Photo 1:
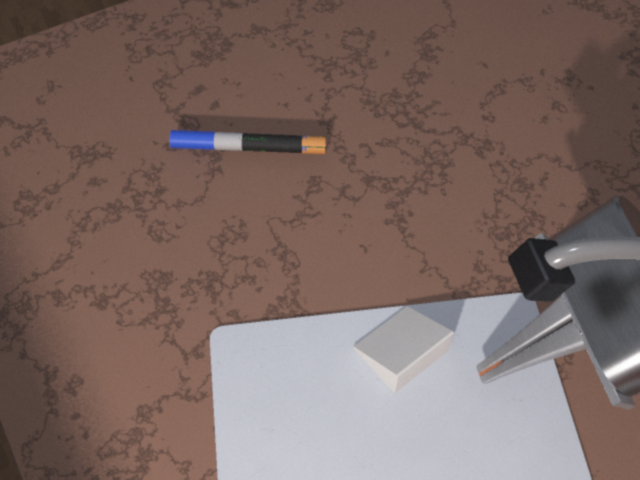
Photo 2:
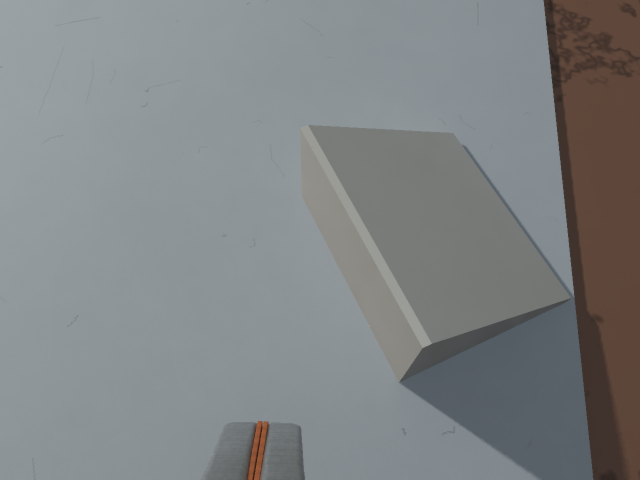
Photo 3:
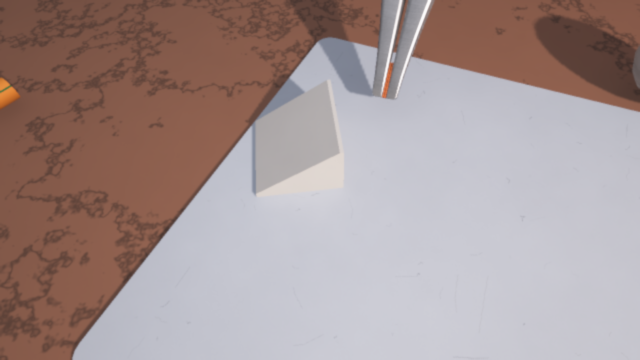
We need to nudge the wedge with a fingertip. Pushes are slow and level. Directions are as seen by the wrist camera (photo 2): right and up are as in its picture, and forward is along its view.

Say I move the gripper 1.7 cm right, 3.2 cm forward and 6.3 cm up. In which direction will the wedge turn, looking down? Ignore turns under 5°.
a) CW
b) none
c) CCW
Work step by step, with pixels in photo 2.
The push goes from [263, 429] to [342, 147].
In photo 2, it goes mostly up.
The center of mass is at [412, 238]. Projected to the push's height, it's at [414, 233].
The push's line passes left of the center of mass.
Pushing up, left of the center of mass, turns it clockwise.
Answer: a

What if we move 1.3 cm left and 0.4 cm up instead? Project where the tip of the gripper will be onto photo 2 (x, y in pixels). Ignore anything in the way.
[199, 407]

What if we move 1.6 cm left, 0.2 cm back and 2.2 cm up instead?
[183, 319]
